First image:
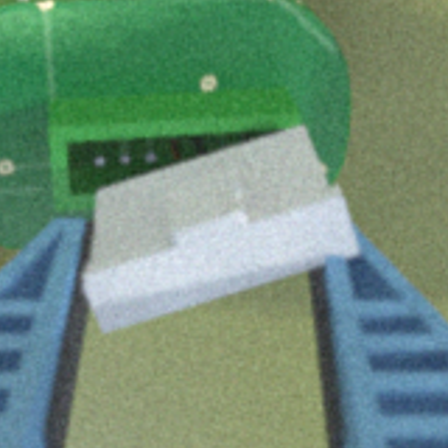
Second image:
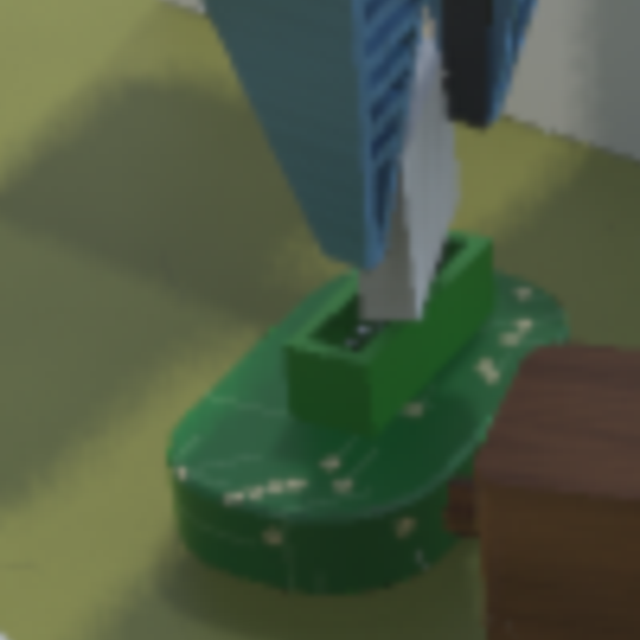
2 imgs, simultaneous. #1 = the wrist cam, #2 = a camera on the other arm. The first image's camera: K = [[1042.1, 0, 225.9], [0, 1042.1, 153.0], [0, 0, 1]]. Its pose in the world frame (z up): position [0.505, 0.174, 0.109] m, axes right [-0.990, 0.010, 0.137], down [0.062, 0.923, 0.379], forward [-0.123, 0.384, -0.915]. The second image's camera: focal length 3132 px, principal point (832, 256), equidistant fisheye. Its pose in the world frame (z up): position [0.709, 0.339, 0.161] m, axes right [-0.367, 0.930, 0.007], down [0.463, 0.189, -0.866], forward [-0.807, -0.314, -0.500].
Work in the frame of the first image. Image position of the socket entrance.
(178, 162)

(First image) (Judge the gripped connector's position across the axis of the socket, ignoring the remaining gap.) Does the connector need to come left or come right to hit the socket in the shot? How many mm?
Left, 2.3 mm

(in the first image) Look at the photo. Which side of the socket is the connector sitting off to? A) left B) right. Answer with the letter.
B

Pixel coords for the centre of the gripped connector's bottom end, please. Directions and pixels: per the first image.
(208, 179)

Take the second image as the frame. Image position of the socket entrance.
(390, 289)

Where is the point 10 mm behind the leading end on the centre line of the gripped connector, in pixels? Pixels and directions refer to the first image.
(214, 226)

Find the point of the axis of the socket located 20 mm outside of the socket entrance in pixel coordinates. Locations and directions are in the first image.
(202, 259)

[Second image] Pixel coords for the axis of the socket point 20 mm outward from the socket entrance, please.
(376, 94)

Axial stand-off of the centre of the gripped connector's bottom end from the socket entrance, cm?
0.21 cm

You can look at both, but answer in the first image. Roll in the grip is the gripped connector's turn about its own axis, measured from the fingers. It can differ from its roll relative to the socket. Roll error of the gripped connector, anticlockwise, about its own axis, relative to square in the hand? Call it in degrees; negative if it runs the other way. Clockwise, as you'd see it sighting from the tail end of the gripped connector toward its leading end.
17

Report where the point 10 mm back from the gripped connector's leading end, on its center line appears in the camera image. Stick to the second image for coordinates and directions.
(403, 165)

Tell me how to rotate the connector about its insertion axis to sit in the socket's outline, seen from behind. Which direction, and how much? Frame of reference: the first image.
Clockwise, 17 degrees

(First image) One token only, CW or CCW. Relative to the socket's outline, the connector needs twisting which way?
CW

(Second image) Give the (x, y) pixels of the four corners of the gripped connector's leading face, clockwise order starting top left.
(407, 197), (459, 199), (418, 323), (363, 321)

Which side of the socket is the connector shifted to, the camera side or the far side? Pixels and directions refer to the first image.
The far side, 1.6 mm.

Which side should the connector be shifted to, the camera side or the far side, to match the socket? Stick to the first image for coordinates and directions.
The camera side, 1.6 mm.

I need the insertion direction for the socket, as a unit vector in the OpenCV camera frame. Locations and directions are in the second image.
[-0.01, 0.87, 0.50]

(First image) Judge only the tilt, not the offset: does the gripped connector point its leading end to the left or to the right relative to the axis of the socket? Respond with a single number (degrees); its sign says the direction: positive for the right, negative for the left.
4

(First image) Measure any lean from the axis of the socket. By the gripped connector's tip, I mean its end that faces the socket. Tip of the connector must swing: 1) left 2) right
1

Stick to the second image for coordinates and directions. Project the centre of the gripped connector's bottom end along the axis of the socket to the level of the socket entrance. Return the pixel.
(413, 278)

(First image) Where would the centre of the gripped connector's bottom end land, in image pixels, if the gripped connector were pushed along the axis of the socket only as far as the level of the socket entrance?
(205, 170)

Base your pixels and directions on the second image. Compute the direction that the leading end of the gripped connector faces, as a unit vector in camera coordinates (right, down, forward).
[0.01, 0.83, 0.55]

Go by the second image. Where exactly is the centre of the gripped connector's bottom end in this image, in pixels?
(412, 258)

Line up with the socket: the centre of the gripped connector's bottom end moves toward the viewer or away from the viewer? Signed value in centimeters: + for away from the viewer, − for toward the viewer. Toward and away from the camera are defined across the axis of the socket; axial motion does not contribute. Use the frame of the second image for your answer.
-0.17
